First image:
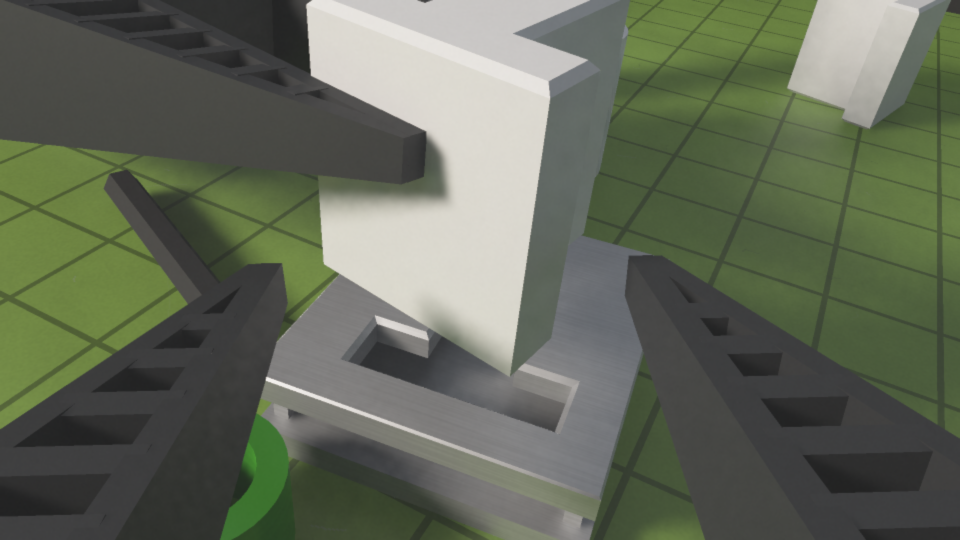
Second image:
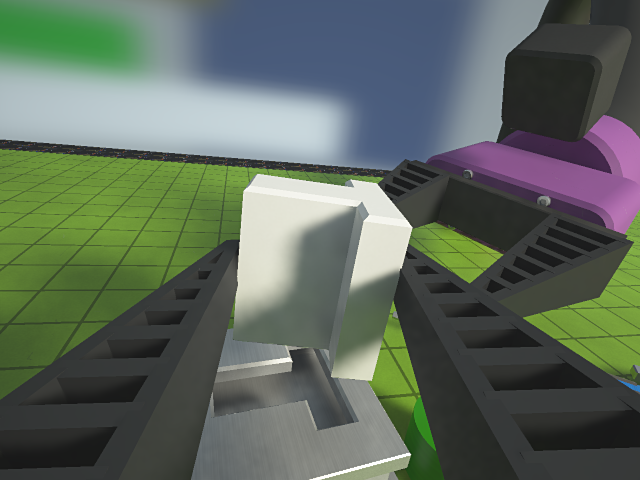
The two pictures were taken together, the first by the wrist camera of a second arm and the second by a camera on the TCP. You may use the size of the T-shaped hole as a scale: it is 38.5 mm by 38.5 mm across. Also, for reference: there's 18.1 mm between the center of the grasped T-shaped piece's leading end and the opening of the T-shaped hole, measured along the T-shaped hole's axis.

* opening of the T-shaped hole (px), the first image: (486, 325)
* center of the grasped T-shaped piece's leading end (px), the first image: (484, 266)
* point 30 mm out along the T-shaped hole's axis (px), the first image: (503, 189)
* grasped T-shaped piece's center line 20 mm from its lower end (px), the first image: (494, 164)
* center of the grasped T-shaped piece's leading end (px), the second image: (300, 332)
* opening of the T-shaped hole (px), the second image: (275, 380)
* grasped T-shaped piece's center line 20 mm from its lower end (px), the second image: (309, 274)
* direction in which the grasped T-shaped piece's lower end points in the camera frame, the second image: [-0.15, 0.92, 0.37]
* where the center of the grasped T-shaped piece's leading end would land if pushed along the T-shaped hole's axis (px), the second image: (294, 377)
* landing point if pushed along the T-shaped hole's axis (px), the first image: (475, 345)
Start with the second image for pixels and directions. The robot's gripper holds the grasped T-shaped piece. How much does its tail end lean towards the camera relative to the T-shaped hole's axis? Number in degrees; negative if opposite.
-1
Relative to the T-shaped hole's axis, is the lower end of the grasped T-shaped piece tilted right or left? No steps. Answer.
left
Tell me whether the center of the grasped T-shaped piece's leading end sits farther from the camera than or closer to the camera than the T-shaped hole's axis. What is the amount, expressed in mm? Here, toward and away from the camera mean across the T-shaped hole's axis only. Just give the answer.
2.0 mm farther
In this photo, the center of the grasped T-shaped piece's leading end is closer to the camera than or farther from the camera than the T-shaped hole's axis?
farther
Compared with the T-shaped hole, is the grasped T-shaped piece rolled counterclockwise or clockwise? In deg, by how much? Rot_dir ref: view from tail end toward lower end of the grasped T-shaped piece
17 degrees clockwise
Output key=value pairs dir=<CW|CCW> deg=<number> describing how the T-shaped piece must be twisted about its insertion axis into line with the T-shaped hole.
dir=CCW deg=17
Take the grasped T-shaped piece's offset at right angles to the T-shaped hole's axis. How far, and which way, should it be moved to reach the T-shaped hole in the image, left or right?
6.0 mm left
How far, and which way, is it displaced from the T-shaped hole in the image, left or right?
6.0 mm right
